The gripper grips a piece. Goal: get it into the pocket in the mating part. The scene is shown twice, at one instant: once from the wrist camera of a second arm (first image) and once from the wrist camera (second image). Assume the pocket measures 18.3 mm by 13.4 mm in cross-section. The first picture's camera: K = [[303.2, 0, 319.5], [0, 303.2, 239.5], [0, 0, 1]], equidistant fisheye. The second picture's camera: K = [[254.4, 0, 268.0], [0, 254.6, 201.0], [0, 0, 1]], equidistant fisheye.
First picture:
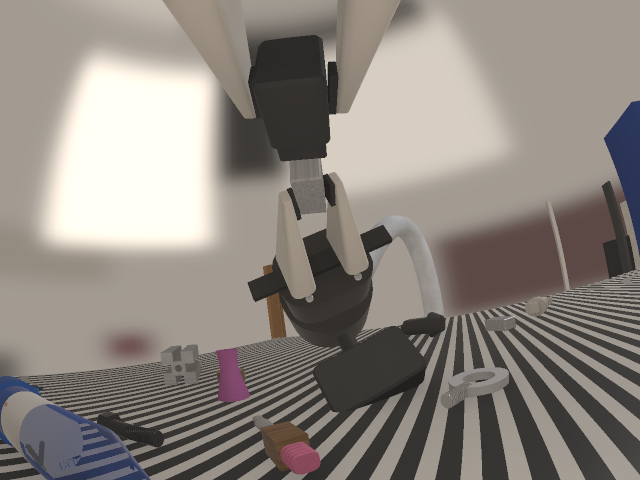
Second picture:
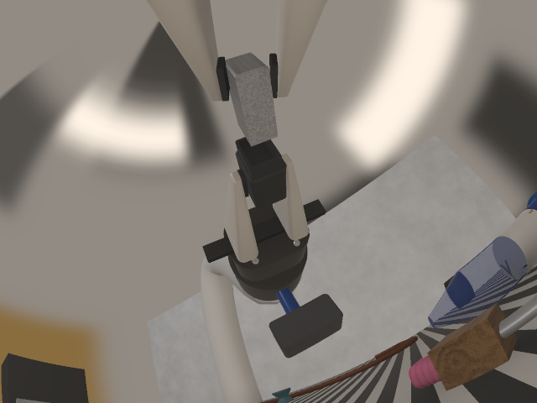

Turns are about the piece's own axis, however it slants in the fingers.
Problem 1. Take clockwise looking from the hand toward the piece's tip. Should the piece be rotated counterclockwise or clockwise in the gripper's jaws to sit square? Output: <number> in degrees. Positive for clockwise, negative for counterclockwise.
+21
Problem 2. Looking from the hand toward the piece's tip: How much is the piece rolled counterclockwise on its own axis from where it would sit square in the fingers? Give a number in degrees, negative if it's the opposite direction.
+21
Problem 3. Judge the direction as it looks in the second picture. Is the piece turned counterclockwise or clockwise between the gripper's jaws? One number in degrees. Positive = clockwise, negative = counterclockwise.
-21
